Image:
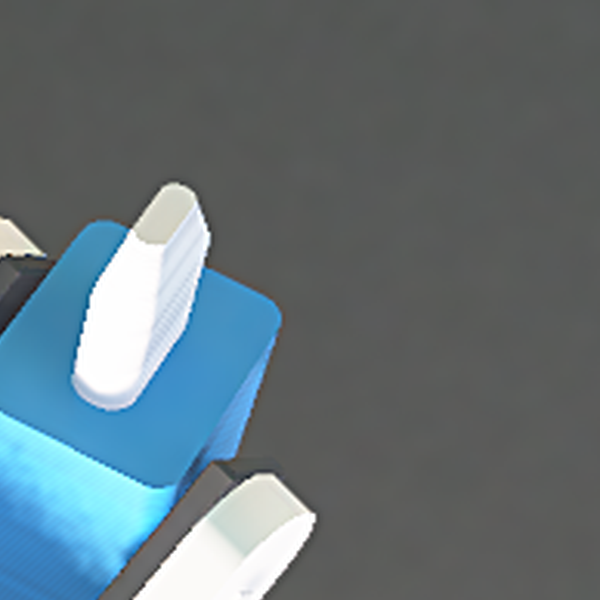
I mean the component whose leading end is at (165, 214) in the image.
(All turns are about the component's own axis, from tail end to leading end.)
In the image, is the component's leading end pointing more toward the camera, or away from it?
toward
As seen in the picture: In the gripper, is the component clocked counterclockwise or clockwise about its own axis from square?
counterclockwise
